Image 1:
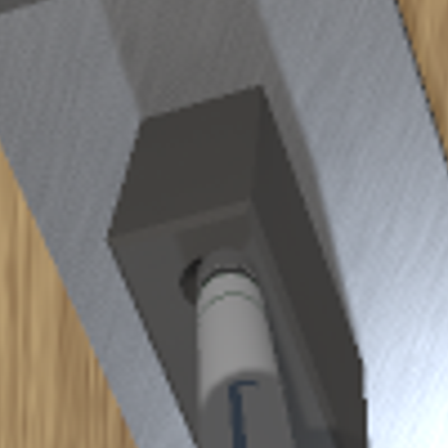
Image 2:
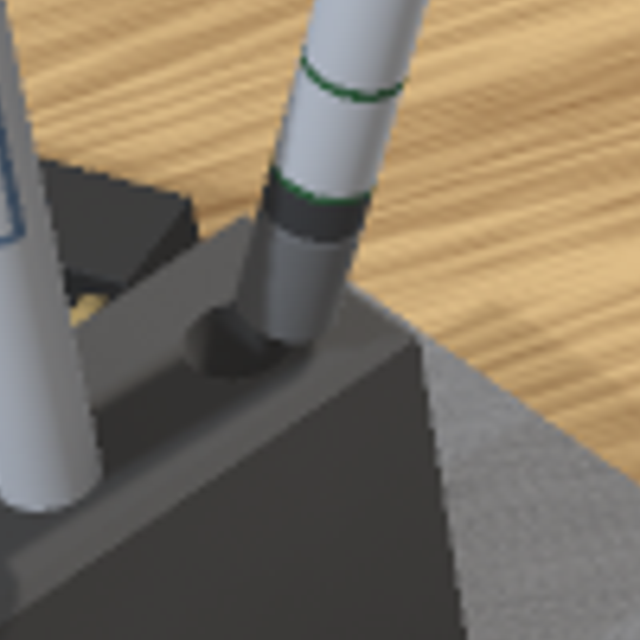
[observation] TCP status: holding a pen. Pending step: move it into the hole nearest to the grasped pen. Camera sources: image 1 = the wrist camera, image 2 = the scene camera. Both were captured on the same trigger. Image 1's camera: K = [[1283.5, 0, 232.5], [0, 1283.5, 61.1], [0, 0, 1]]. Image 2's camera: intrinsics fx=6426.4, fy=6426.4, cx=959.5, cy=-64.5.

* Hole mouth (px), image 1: (211, 283)
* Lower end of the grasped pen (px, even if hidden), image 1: (227, 276)
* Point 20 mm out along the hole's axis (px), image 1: (201, 353)
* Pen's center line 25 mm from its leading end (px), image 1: (231, 316)
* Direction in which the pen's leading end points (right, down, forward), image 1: [-0.03, -0.07, 1.00]
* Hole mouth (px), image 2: (238, 339)
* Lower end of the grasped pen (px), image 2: (283, 313)
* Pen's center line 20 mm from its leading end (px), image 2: (328, 155)
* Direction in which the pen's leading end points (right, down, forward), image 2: [-0.27, 0.77, 0.57]
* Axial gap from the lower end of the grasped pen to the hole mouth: 4.0 mm
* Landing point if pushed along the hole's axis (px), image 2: (289, 344)
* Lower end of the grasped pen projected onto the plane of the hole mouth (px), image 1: (228, 264)

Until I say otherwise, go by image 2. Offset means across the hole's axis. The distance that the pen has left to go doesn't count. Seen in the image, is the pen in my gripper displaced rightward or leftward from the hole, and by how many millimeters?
Rightward, 4.6 mm

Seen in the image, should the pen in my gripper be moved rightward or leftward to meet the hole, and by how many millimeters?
Leftward, 4.6 mm

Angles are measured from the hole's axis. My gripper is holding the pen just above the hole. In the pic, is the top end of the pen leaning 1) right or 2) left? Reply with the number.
1

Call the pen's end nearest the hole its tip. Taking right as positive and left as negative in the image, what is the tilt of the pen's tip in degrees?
-19°
